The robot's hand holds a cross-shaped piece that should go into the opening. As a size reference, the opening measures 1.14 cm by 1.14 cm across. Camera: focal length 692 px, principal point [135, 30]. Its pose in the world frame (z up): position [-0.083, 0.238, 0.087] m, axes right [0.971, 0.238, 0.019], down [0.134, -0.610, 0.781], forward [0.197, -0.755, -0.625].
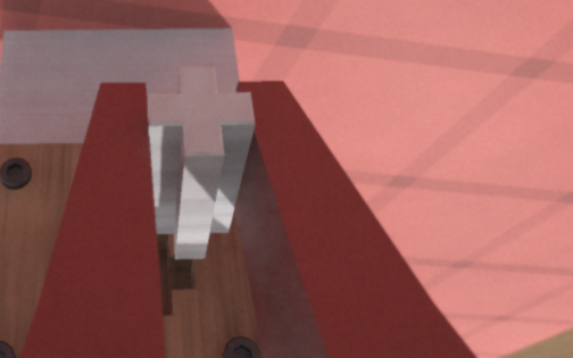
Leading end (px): [187, 219]
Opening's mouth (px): [154, 272]
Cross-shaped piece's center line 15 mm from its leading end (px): [193, 167]
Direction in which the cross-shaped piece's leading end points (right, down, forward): [0.01, 0.62, 0.79]
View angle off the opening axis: 20°
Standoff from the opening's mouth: 9.8 mm
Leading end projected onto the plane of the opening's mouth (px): [182, 247]
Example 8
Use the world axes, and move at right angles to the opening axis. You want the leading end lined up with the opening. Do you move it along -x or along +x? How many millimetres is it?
4.0 mm -x
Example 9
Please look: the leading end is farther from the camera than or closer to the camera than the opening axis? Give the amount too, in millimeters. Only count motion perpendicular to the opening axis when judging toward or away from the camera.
4.2 mm farther
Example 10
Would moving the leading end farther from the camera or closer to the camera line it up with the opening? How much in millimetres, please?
4.2 mm closer
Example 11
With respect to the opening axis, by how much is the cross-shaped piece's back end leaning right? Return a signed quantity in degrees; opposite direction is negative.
-1
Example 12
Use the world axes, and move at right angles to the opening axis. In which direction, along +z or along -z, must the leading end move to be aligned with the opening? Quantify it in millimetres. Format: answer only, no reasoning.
3.5 mm +z
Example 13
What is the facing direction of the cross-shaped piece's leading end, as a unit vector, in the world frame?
[0.25, -0.97, -0.01]
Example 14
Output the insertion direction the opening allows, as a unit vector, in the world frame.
[0.23, -0.97, 0.00]
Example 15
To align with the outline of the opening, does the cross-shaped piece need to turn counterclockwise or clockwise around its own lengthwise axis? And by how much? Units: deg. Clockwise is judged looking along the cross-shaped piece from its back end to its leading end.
0°
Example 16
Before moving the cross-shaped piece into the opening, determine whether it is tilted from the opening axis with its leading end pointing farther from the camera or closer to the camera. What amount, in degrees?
1° farther
